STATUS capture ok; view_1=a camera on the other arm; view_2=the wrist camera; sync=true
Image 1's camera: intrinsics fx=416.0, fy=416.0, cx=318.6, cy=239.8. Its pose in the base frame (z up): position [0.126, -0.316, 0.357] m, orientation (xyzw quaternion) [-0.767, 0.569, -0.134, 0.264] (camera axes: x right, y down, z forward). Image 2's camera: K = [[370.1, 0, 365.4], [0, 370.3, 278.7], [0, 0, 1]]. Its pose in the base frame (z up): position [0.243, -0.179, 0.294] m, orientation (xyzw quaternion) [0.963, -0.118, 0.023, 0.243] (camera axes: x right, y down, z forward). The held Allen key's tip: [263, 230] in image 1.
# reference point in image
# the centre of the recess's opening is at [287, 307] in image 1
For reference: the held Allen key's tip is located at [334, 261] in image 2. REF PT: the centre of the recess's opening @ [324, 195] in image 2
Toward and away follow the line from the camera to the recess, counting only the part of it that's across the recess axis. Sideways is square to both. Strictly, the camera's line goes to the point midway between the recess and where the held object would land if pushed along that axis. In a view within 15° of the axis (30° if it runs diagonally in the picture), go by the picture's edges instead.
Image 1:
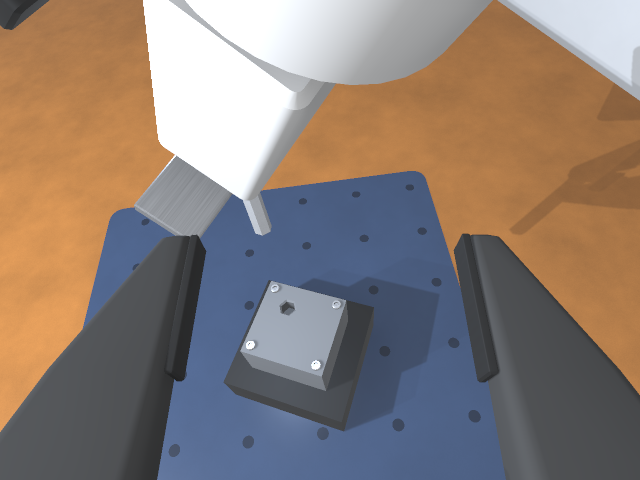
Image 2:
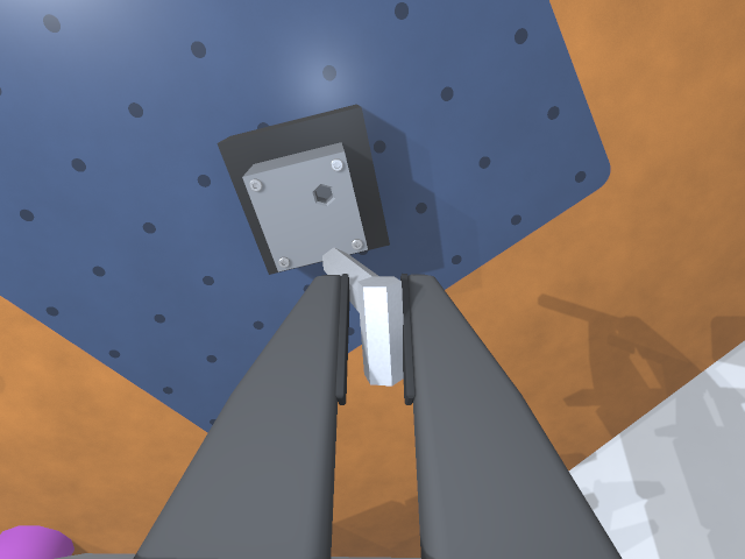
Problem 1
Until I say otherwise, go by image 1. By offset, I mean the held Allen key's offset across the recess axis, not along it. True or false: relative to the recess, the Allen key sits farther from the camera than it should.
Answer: True
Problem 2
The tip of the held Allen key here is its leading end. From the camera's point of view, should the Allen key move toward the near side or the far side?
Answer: Toward the near side.
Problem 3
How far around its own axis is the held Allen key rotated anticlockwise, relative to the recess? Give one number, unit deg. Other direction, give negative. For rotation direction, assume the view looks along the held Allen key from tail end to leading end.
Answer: -11
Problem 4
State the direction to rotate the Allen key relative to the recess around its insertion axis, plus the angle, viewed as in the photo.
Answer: counterclockwise, 11°
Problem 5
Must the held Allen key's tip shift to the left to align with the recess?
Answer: yes
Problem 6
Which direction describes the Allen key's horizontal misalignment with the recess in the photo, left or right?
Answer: Right
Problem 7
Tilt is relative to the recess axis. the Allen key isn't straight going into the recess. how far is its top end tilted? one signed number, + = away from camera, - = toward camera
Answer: +17°
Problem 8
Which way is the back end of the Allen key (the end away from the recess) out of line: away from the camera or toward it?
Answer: Away from the camera
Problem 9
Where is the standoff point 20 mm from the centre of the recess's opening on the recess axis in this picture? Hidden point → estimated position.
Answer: [283, 294]
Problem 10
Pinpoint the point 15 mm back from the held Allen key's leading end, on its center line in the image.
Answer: [255, 207]
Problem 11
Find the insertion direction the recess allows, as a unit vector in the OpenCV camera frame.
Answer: [0.10, 0.56, 0.82]
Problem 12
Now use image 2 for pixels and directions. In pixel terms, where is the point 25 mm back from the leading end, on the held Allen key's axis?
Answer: [352, 277]
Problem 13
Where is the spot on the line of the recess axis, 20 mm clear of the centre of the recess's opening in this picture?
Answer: [324, 205]
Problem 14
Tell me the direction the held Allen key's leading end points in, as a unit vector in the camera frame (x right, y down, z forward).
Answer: [-0.28, -0.23, 0.93]
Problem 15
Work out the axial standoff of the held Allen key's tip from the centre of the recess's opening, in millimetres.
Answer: 88.3
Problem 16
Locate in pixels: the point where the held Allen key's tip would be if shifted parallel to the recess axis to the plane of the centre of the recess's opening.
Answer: [330, 193]
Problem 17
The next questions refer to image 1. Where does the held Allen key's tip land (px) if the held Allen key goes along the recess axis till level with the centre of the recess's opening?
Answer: [289, 302]
